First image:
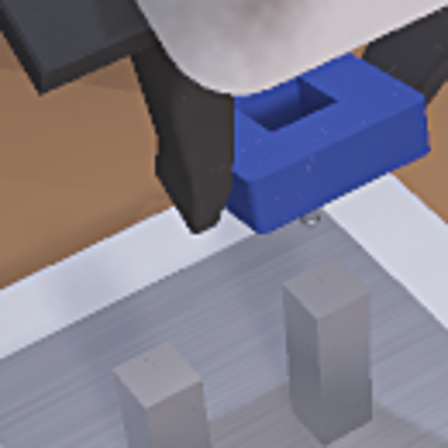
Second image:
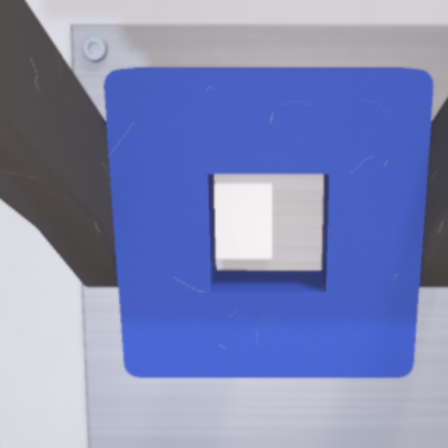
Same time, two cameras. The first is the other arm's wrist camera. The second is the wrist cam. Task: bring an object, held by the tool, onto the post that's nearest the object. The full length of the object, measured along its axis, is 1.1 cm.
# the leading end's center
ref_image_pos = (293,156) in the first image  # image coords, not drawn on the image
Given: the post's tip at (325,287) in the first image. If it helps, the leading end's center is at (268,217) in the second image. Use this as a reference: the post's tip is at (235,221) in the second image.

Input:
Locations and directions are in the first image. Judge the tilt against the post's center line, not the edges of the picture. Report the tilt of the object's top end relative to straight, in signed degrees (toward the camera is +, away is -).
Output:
-10°
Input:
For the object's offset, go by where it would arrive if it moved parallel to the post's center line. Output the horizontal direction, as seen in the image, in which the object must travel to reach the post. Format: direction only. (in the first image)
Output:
right
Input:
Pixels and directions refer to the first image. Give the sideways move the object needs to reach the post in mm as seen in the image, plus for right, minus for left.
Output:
+5 mm
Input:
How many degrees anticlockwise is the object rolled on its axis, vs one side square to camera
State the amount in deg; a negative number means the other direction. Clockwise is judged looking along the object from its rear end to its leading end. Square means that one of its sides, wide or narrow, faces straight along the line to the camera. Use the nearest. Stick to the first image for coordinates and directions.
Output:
27
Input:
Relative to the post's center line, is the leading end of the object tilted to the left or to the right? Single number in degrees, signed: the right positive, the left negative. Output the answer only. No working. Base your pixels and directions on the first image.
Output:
6
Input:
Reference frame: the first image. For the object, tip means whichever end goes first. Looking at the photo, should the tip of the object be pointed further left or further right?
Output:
It should be pointed further left.
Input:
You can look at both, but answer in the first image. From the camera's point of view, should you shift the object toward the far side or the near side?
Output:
The far side
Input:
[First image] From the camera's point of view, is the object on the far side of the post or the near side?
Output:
The near side
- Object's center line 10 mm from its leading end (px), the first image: (284,107)
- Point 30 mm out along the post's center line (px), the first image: (320,172)
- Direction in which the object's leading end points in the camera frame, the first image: [0.17, 0.71, 0.68]
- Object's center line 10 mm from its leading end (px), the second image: (268,232)
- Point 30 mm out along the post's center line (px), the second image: (226,219)
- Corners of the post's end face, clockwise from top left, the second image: (198,183), (271,183), (271,258), (199,258)
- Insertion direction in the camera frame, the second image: [0.00, -0.18, 0.98]
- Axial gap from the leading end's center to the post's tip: 37 mm
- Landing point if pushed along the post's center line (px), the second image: (268,220)
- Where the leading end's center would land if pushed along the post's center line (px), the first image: (301,300)
